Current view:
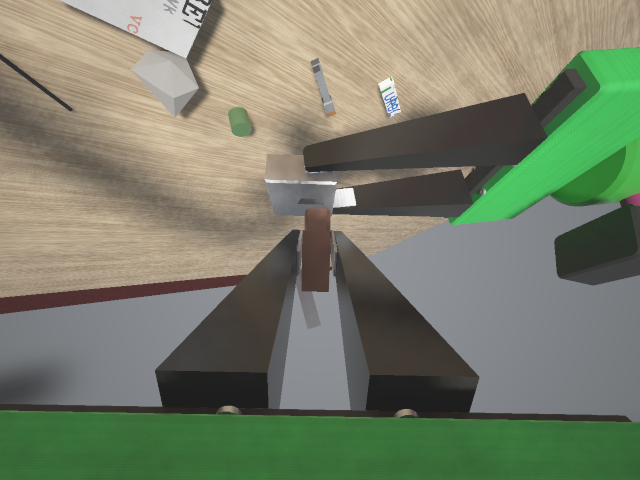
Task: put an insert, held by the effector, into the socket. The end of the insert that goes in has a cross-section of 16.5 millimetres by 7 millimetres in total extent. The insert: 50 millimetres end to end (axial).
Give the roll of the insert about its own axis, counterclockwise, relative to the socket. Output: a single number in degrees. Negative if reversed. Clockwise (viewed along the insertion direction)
4
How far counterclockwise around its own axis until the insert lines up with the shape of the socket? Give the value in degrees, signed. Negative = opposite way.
-4
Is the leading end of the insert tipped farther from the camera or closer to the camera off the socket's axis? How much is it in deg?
Closer, 13 degrees
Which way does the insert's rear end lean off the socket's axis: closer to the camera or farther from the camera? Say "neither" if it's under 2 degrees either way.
Farther
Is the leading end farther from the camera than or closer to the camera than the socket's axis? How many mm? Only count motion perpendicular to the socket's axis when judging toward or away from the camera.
Farther, 1 mm
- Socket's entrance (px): (310, 201)
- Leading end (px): (317, 209)
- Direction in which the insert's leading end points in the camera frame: [0.03, -0.99, 0.14]
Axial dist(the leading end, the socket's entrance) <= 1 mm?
No
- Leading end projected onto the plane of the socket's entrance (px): (317, 202)
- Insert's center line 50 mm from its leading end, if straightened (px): (315, 289)
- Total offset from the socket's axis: 4 mm
